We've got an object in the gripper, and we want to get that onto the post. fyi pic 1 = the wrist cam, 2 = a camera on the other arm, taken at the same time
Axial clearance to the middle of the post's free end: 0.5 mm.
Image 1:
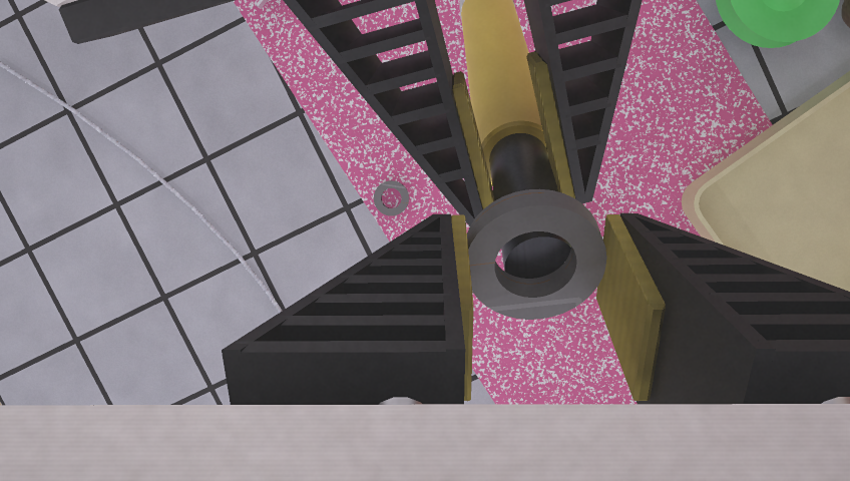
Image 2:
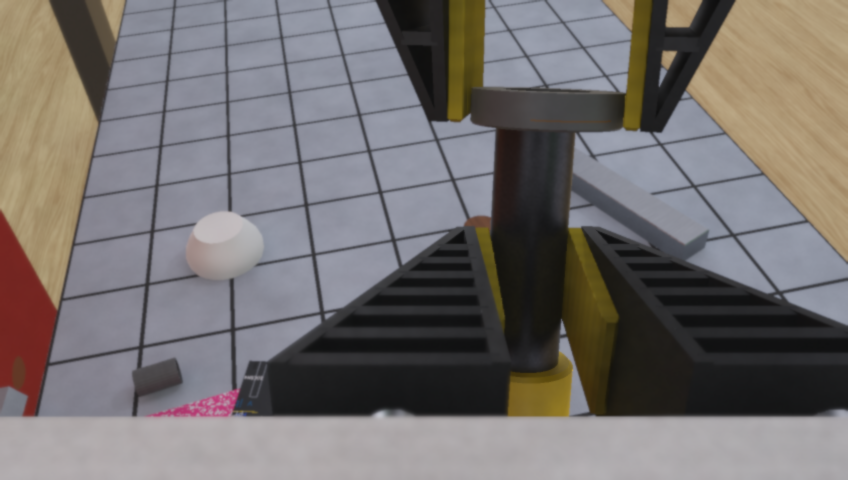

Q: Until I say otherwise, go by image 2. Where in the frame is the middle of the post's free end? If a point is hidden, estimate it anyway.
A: [535, 126]
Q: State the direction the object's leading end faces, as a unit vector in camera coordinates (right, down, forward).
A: [-0.03, 0.97, 0.23]
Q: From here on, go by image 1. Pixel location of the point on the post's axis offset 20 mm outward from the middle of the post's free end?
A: [560, 360]
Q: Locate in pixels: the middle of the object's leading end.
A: [531, 247]
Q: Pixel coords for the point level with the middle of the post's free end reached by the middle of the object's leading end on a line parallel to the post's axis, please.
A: [531, 245]
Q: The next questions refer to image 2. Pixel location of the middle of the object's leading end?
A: [545, 125]
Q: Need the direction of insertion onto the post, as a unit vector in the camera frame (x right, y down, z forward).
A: [-0.03, 0.97, 0.23]
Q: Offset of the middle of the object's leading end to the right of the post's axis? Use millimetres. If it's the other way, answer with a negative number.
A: 1
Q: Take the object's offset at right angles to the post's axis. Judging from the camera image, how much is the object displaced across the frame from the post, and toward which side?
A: 1 mm toward the right
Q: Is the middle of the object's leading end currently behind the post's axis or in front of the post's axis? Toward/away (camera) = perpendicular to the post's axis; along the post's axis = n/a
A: In front
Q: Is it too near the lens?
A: Yes
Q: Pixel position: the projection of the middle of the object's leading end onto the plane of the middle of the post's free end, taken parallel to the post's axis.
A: [545, 129]
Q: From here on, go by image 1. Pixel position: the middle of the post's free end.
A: [541, 267]
